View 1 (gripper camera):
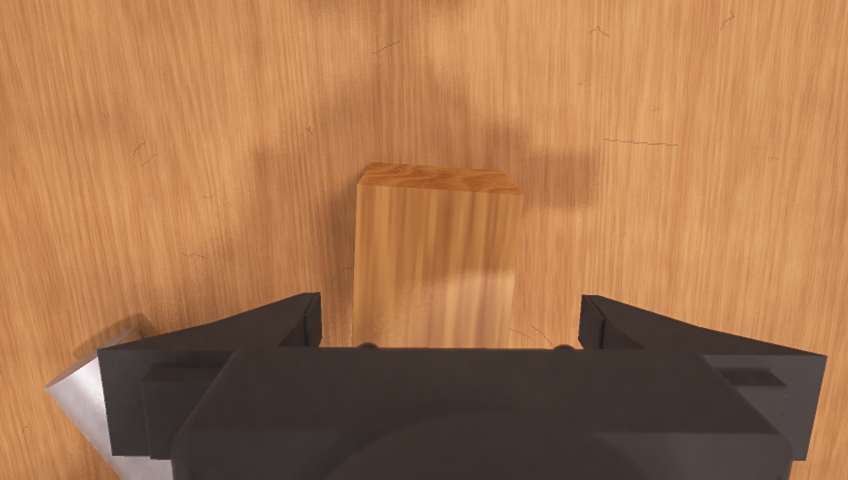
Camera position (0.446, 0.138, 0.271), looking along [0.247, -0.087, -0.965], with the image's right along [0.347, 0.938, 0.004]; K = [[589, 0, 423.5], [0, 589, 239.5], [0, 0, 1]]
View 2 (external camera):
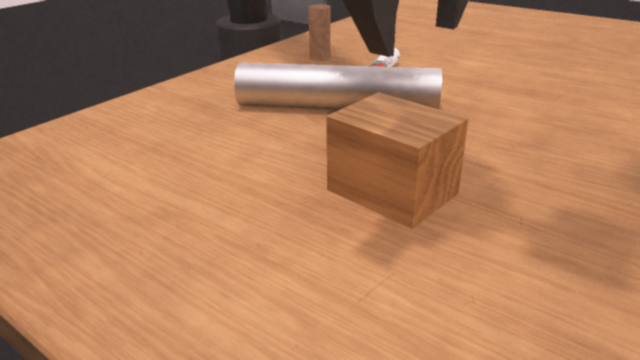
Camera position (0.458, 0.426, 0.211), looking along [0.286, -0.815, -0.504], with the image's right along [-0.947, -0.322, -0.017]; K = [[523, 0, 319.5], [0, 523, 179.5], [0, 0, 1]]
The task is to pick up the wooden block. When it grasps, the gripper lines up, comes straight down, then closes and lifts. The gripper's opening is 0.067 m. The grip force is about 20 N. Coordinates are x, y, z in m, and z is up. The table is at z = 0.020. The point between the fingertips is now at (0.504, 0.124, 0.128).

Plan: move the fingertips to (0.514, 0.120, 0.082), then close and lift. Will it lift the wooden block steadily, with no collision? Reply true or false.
false
